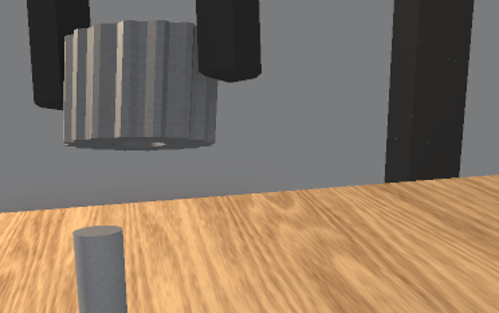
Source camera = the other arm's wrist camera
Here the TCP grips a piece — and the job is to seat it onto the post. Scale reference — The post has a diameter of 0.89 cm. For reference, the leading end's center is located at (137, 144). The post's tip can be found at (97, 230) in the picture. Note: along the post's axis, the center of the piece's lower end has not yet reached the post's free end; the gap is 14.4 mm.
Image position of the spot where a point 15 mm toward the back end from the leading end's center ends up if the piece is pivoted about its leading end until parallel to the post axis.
(133, 50)
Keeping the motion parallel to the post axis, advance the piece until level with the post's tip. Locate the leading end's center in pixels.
(142, 228)
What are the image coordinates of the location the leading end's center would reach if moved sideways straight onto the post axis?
(91, 147)
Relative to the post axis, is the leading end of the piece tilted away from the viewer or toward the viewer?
toward
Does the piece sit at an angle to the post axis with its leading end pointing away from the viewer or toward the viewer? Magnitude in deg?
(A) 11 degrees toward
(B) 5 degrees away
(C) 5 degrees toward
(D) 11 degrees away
A
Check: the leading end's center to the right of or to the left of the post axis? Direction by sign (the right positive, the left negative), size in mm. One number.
7.8
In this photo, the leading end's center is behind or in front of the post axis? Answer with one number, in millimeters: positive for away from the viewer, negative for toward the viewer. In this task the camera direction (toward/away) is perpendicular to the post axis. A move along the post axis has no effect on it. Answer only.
-1.2
